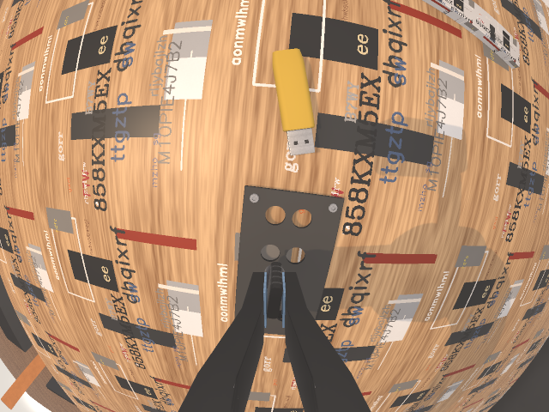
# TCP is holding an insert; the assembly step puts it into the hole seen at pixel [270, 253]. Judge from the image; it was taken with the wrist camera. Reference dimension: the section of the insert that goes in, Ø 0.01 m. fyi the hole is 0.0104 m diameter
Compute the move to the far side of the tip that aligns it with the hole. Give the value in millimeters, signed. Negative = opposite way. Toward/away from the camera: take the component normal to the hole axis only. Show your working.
Tip at (274, 272), hole at (270, 253)
Gap along the axis ≈ 12.6 mm
Pushed straight in, it lands at (274, 260)
Its miss has a component of 7.4 px to the far side
Scale that way ≈ 1.63 px/mm
Offset = 7.4 / 1.63 = 4.5 mm
Answer: -4.5
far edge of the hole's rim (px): (270, 261)
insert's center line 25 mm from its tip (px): (274, 302)
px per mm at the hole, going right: 1.9
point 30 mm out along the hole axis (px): (269, 283)
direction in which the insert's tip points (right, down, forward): [0.00, -0.26, 0.97]
